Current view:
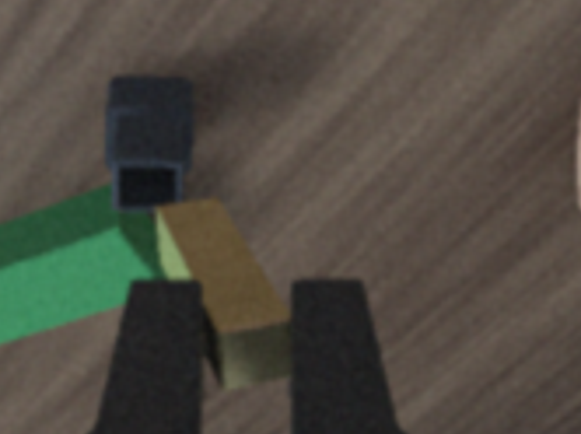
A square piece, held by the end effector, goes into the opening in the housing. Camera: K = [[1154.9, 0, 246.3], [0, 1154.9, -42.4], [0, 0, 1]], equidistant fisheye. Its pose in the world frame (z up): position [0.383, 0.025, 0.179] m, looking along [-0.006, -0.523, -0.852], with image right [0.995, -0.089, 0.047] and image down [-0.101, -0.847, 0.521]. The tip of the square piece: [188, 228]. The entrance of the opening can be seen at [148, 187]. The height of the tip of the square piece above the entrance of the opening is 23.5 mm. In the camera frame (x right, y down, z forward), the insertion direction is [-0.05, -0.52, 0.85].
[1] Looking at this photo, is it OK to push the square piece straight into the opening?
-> Not yet. Swing the square piece's tail end 12.8° to the left and 17.8° away from the viewer, pivoting on its tip. Turn it 3.8° clockwise, as seen from its tail end. Shift the square piece 6.9 mm to the left and 13.0 mm away from the viewer. Then guide it straight in.
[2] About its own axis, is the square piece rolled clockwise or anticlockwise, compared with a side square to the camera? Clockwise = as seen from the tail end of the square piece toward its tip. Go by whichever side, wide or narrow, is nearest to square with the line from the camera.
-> clockwise
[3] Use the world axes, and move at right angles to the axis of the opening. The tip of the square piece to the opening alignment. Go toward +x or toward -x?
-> -x
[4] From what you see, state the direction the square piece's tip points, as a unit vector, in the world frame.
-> [-0.26, -0.26, -0.93]
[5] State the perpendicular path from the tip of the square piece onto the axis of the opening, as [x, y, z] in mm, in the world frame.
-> [-8.7, -11.9, 0.0]
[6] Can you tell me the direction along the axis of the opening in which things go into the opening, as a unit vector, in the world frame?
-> [0.00, 0.00, -1.00]
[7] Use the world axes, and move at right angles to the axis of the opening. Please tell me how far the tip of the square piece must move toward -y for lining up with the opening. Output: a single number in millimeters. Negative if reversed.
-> +11.9
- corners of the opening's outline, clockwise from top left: [119, 165], [177, 167], [175, 209], [119, 207]
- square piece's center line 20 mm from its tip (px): [220, 289]
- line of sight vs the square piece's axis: 30.2°
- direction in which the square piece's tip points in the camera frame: [-0.28, -0.23, 0.93]
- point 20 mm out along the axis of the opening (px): [146, 267]
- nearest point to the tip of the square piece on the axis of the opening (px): [145, 282]
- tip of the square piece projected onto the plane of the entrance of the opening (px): [187, 134]
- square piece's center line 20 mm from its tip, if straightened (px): [189, 323]
